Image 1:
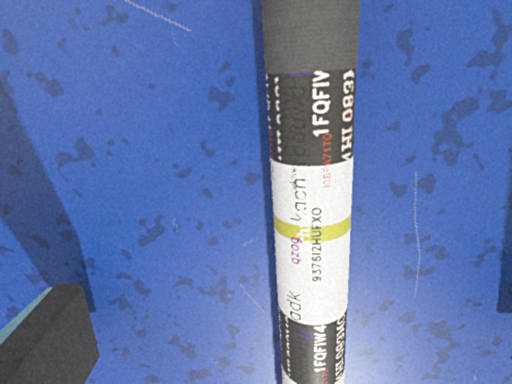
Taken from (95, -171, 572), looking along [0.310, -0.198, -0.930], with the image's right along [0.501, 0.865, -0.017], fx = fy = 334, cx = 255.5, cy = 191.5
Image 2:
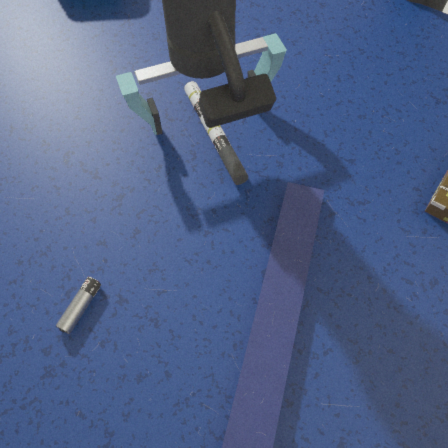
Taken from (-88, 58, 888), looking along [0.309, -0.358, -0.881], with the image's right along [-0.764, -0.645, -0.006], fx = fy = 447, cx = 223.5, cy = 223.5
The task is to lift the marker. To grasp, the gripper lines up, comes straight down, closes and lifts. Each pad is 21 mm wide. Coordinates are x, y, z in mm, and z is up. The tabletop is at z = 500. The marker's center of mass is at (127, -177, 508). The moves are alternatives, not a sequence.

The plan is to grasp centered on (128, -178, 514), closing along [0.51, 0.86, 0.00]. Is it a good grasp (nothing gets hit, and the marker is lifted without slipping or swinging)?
No

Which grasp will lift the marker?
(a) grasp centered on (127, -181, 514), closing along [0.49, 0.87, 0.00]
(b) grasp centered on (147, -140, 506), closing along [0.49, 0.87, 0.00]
(b)
